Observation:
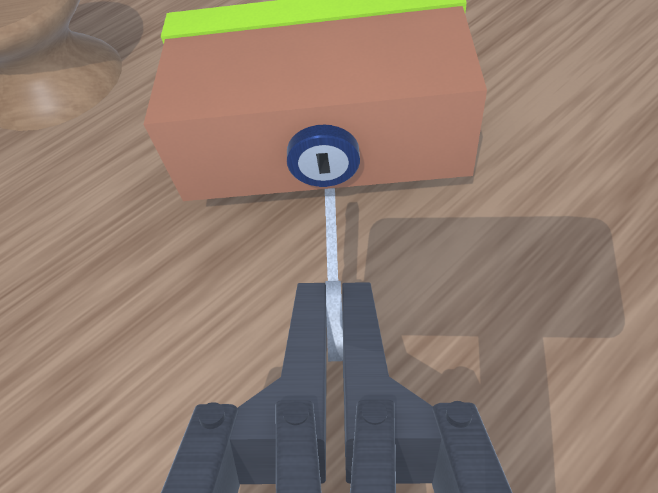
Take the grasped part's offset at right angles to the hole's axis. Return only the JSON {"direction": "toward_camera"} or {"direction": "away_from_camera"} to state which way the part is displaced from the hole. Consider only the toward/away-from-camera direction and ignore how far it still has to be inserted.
{"direction": "away_from_camera"}

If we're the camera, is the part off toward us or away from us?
away from us

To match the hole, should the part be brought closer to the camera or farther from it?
Closer

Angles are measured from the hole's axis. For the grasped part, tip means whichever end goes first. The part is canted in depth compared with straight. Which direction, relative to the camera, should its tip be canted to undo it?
Away from the camera

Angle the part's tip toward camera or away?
away

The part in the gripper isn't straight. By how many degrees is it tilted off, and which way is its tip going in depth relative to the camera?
21°, tip toward the camera

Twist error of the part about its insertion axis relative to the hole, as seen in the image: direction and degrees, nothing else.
clockwise 5°

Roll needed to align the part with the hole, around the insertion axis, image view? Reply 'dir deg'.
ccw 5

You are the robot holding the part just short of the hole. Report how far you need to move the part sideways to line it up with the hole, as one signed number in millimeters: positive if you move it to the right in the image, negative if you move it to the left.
-1 mm
